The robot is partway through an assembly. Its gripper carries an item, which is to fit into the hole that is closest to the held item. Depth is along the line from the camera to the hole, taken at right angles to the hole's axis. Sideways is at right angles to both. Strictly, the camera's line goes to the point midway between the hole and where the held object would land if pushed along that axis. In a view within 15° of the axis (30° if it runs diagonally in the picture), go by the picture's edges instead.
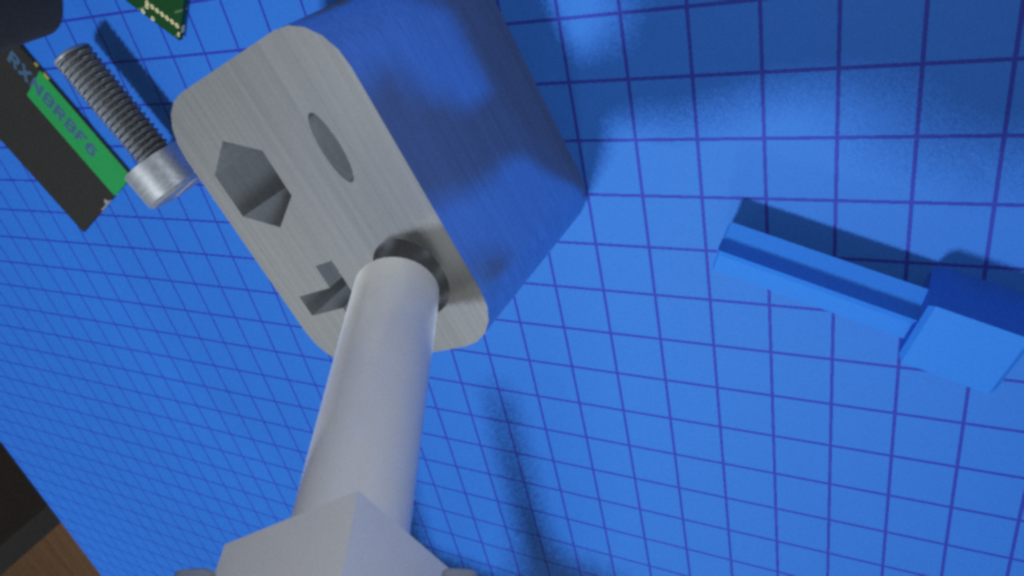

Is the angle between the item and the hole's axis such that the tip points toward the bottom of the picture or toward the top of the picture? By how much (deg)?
Up, 21°

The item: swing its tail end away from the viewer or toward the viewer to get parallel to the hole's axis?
Away

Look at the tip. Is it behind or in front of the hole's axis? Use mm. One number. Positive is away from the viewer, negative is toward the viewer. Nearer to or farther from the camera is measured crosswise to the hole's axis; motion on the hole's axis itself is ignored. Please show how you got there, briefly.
Tip at (396, 291), hole at (410, 277)
Gap along the axis ≈ 5.0 mm
Pushed straight in, it lands at (410, 277)
Its miss has a component of 0.0 px away from the viewer
Scale that way ≈ 3.29 px/mm
Offset = 0.0 / 3.29 = 0.0 mm
Answer: 0.0
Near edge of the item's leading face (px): (418, 263)
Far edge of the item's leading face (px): (375, 317)
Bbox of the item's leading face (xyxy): [354, 257, 439, 323]
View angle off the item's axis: 39°
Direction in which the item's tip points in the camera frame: [0.00, -0.61, 0.79]
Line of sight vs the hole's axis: 49°
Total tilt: 26°
